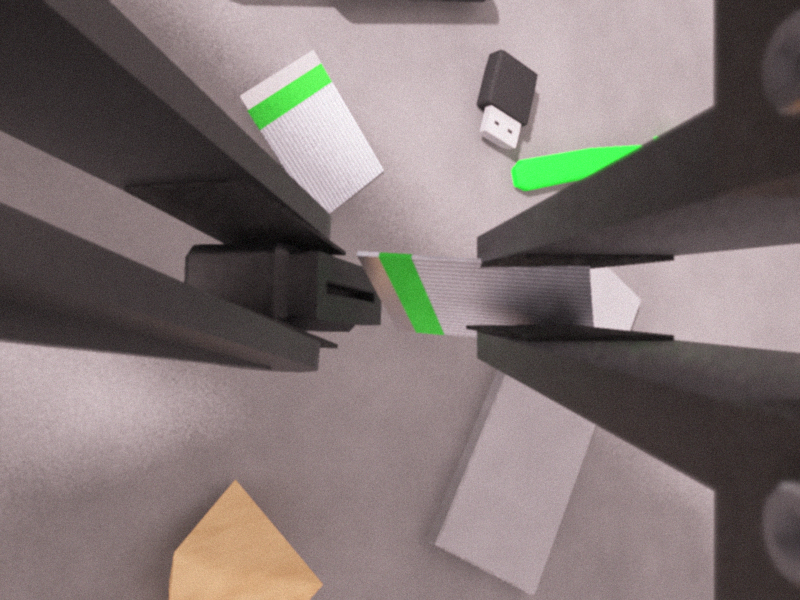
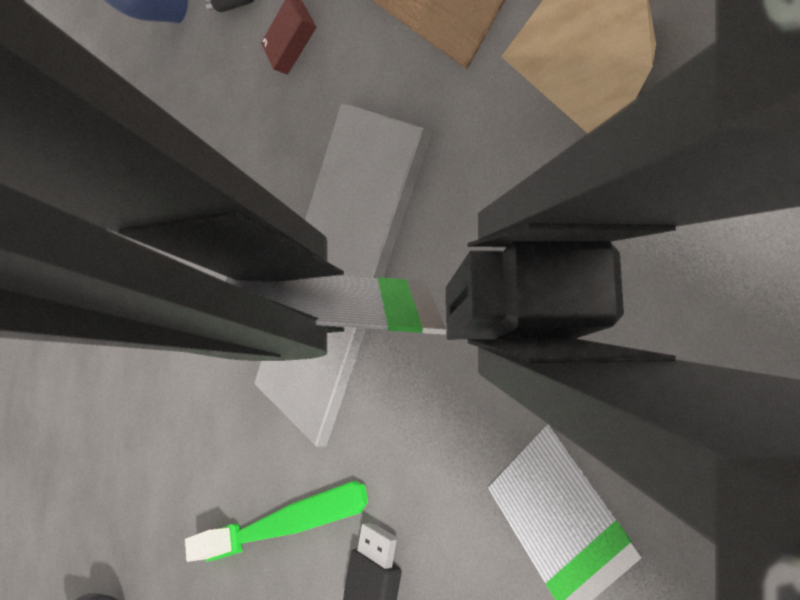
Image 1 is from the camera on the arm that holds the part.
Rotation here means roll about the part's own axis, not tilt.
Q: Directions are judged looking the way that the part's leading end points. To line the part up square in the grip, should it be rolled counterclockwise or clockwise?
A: Counterclockwise
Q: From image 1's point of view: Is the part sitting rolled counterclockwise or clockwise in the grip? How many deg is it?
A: Clockwise, 31 degrees
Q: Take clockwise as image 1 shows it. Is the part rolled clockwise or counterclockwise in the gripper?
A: Clockwise
